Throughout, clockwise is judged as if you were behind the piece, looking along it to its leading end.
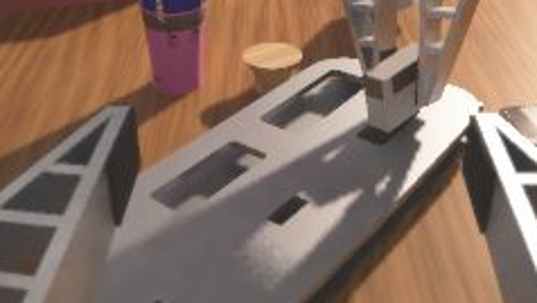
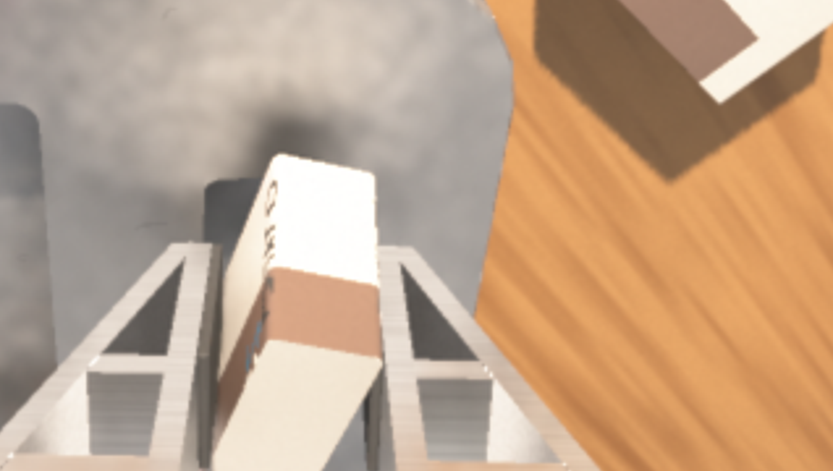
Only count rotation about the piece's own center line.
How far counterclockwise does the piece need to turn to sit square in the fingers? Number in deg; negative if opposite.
15

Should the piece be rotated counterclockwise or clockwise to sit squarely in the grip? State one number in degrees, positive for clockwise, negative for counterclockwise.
-15
